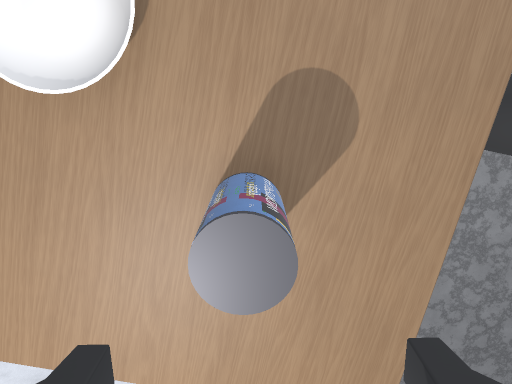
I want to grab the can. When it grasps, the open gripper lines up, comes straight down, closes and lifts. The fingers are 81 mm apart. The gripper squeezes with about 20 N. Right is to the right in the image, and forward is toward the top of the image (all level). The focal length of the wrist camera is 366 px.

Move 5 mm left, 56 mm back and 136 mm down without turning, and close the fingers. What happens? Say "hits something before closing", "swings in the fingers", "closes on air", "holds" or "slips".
slips

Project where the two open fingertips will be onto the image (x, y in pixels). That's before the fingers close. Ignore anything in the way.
[188, 294] and [308, 291]

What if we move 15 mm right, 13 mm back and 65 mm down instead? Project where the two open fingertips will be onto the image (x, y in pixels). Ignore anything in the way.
[200, 290] and [377, 286]

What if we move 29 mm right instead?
[217, 365] and [509, 359]

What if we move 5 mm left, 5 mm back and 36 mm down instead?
[134, 309] and [351, 305]

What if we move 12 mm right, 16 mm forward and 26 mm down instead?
[171, 269] and [413, 264]

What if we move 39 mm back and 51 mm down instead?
[164, 359] and [349, 355]

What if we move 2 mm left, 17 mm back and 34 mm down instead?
[144, 340] and [359, 335]
